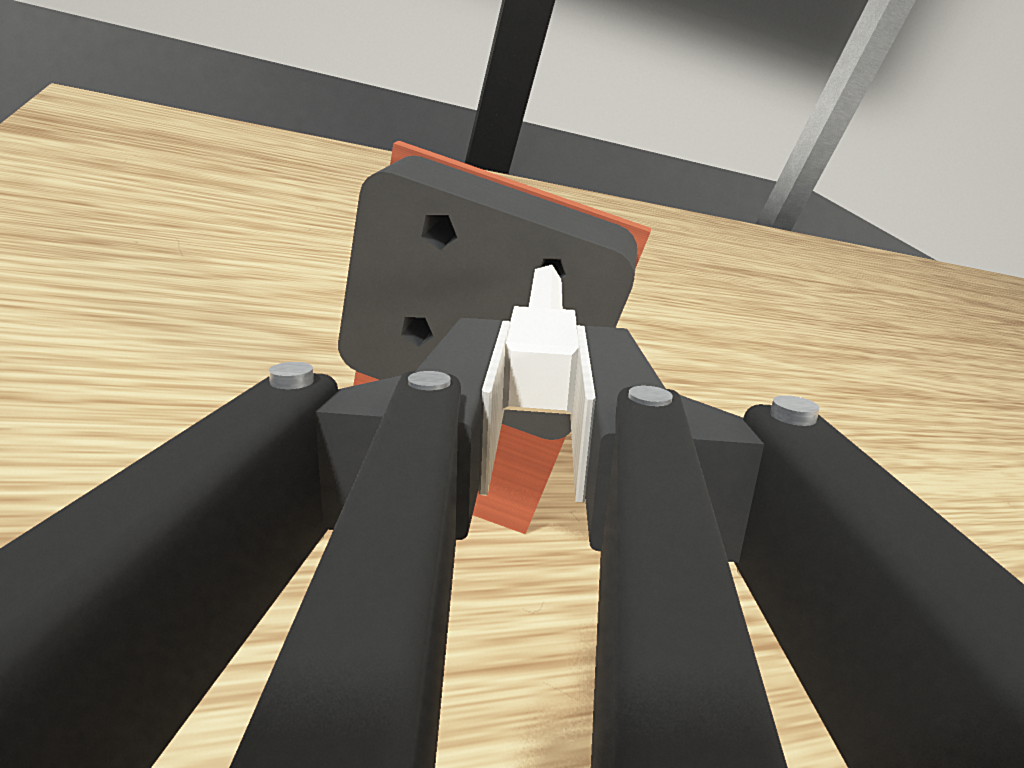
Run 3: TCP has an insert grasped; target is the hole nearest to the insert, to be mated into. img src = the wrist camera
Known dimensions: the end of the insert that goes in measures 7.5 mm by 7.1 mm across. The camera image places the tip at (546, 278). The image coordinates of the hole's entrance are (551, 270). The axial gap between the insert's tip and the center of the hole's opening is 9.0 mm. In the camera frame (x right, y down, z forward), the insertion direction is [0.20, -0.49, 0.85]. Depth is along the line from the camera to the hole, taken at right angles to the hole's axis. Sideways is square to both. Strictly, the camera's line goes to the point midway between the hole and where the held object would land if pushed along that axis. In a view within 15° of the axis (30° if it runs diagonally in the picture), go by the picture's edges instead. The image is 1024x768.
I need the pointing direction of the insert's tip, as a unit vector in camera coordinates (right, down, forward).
[0.07, -0.35, 0.93]
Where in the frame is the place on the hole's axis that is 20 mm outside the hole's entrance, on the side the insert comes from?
(539, 297)
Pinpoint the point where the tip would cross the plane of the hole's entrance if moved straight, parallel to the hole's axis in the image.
(551, 267)
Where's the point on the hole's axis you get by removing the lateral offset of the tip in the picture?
(546, 282)
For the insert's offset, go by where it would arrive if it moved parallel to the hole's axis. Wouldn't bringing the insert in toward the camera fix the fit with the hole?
No
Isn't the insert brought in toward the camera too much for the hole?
Yes
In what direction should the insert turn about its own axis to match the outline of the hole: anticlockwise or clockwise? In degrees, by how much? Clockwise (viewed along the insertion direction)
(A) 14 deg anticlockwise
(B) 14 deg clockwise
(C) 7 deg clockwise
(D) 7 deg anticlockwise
B
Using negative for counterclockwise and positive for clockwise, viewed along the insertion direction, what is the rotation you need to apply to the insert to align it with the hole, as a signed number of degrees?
+14°
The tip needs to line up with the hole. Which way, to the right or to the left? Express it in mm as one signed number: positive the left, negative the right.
-0.4
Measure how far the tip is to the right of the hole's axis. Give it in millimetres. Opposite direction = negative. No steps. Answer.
-0.4
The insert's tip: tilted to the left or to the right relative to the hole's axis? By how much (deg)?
left, 4 deg
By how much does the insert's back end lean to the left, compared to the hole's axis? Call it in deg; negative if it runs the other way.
-4
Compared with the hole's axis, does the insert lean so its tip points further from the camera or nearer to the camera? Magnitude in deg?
further, 12 deg
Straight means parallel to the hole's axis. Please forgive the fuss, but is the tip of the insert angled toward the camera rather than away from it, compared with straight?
No
